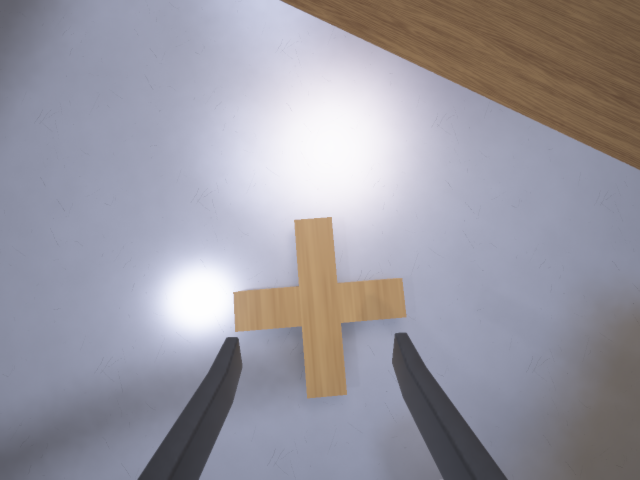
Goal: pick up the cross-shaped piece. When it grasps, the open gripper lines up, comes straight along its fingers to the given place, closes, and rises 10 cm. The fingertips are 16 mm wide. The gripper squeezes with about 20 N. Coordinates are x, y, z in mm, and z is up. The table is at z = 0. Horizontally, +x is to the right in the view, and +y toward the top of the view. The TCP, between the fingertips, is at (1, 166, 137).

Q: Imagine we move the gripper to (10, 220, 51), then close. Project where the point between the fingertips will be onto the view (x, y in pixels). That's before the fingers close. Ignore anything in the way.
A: (330, 240)

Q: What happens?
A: The fingers miss it, and close on air.
